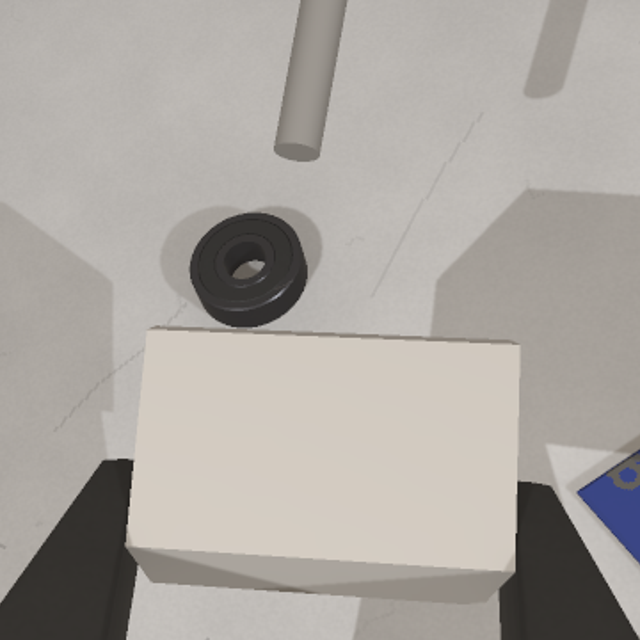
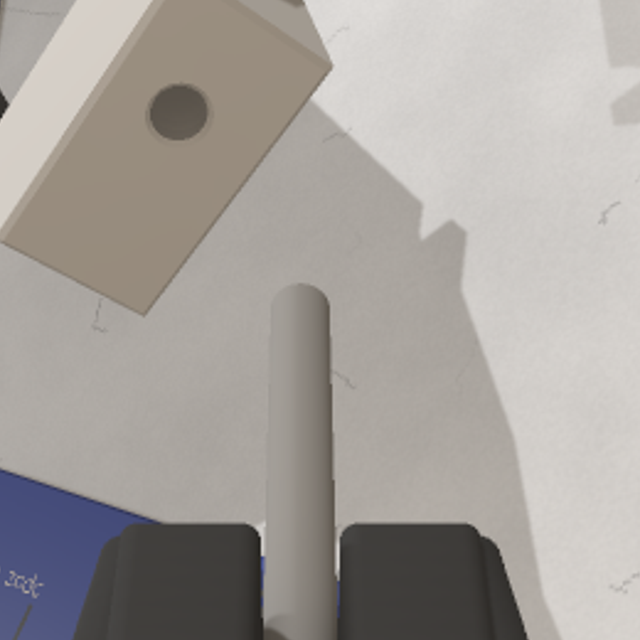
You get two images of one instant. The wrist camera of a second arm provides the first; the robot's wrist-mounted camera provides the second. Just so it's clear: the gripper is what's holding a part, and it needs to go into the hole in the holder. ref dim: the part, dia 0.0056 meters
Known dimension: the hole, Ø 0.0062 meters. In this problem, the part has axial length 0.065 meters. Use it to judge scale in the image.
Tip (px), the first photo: (296, 152)
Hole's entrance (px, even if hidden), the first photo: (280, 360)
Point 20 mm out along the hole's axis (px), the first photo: (292, 191)
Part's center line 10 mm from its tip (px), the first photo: (310, 73)
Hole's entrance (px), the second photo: (179, 115)
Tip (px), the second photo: (300, 308)
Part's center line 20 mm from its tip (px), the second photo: (300, 439)
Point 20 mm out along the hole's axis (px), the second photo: (206, 211)
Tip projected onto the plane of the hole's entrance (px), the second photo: (248, 156)
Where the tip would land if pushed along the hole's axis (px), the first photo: (279, 388)

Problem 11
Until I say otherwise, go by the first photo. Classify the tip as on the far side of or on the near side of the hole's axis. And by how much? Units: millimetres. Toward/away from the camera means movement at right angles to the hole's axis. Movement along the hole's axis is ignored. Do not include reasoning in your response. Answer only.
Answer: Far side, 9.1 mm

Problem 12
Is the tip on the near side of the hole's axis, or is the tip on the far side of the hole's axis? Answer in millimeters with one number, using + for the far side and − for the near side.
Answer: 9.1

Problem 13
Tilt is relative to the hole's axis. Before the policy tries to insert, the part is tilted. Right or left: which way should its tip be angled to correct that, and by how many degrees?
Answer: Right, 6 degrees

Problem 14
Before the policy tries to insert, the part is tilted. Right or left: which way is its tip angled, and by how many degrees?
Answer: Left, 6 degrees

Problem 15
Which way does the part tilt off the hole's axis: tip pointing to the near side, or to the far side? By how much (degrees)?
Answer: Far side, 9°

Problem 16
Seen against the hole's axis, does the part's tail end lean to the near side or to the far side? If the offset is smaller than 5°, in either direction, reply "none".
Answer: Near side
